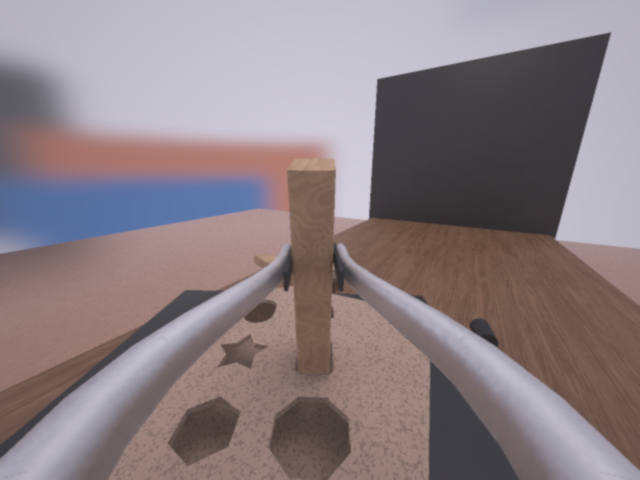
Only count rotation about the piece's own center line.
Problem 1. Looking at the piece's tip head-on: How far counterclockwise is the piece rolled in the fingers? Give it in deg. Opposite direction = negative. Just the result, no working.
+3
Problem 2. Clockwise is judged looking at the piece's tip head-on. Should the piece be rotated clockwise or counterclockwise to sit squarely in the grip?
Clockwise
